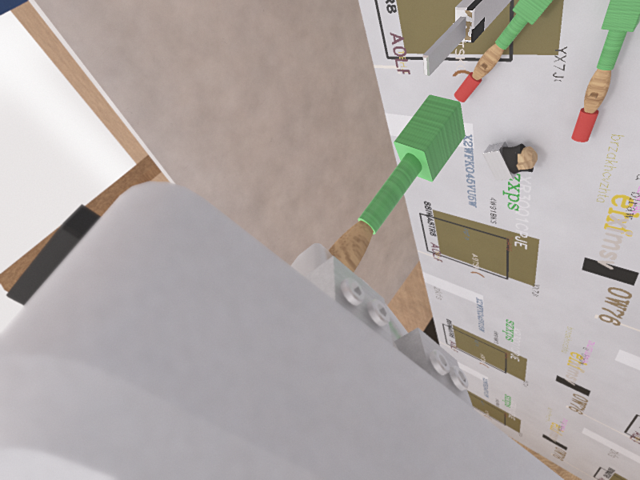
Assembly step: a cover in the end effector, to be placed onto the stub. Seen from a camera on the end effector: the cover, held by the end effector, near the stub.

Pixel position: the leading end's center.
(447, 115)

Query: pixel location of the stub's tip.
(425, 66)

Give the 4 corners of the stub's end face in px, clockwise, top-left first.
(423, 57), (426, 58), (427, 75), (424, 74)

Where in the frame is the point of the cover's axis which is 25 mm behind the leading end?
(407, 170)

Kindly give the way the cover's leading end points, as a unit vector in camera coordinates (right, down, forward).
[0.59, -0.79, 0.15]

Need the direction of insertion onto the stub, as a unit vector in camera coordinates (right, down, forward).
[0.61, -0.70, 0.38]

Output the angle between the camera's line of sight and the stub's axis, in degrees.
41

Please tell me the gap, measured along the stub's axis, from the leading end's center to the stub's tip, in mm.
7

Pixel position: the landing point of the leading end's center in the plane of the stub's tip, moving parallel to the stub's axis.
(457, 103)

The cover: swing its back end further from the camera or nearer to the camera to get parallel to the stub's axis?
Nearer

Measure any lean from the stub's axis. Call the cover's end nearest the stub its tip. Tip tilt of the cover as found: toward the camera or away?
As found, the tip is tilted 13° toward the camera.

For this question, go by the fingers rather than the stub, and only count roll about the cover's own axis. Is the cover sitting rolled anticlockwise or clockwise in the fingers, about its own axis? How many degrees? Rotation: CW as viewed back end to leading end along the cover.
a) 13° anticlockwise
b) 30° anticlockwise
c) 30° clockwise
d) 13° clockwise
c

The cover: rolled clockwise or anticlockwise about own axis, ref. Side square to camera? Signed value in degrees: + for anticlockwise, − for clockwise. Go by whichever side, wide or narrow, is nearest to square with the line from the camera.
31

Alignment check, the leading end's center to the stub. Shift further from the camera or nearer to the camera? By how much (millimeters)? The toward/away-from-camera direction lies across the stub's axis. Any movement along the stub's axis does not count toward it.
2 mm nearer

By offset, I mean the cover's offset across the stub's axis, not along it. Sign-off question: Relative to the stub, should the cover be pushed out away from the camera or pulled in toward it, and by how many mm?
In toward the camera, 2 mm

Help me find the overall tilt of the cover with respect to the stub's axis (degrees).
14
